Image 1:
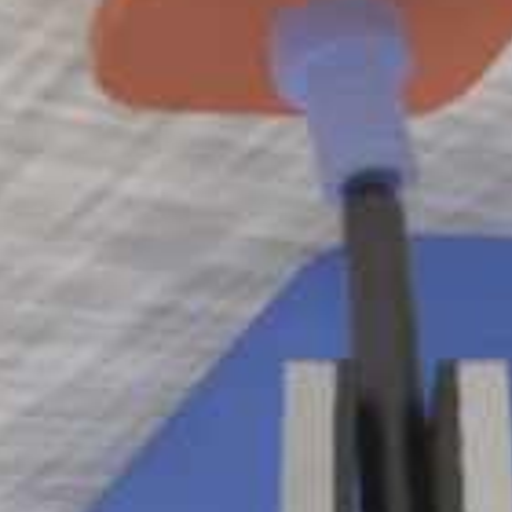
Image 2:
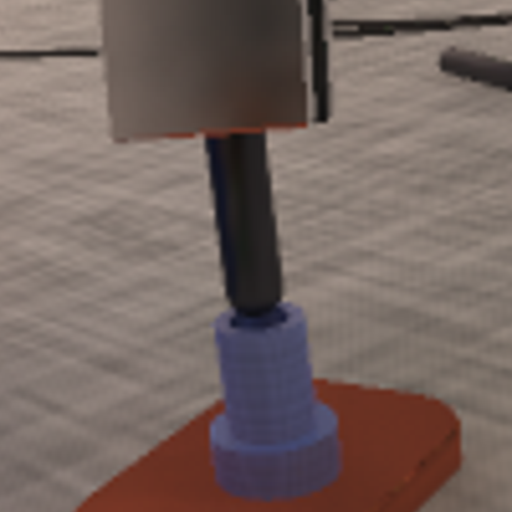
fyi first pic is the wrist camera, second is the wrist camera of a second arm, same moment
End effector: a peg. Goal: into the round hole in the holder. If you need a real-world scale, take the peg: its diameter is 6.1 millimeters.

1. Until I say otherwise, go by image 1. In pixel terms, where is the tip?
[371, 186]

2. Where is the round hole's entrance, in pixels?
[371, 184]

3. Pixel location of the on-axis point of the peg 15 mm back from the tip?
[384, 347]

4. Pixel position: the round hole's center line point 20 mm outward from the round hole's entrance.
[421, 397]

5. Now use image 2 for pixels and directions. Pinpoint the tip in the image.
[257, 316]

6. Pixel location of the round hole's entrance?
[258, 318]

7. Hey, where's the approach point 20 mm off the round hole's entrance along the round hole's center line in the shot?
[234, 130]

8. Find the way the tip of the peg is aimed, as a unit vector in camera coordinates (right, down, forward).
[0.15, 0.97, 0.20]

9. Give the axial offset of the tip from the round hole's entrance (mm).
0.2 mm

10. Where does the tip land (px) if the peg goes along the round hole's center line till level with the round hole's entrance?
[258, 318]

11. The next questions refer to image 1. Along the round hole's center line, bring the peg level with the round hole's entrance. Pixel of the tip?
[370, 185]

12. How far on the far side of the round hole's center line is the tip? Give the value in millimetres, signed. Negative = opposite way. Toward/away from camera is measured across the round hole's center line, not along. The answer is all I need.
0.1

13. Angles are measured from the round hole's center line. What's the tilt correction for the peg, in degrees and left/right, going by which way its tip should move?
8° left

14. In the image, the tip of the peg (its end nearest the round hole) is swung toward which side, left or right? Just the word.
right

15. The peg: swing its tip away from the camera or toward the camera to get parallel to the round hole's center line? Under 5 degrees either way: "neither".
neither

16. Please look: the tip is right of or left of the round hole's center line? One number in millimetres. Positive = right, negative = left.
0.0
